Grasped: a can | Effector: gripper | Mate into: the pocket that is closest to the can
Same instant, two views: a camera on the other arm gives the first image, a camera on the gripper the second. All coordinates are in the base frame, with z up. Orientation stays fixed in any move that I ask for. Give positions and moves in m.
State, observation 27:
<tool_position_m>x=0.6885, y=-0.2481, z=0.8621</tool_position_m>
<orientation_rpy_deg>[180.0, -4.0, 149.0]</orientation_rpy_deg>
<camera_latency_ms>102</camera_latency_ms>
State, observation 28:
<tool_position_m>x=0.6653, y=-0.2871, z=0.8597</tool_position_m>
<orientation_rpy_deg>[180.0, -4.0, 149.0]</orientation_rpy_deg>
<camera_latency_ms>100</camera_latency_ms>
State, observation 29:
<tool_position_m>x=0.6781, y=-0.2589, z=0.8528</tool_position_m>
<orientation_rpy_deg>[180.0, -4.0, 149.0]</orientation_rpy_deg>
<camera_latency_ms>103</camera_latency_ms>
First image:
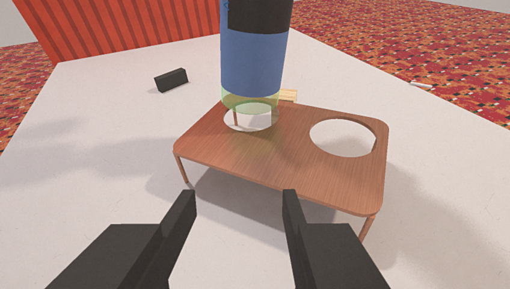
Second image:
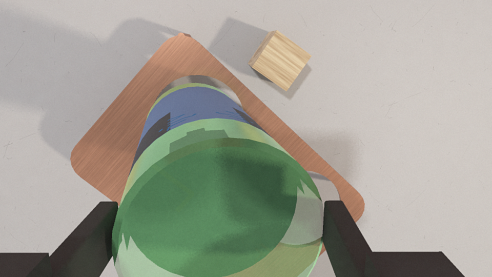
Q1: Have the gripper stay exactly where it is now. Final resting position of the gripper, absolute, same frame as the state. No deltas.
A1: x=0.6781, y=-0.2589, z=0.8528
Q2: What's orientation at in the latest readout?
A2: [180.0, -4.0, 149.0]
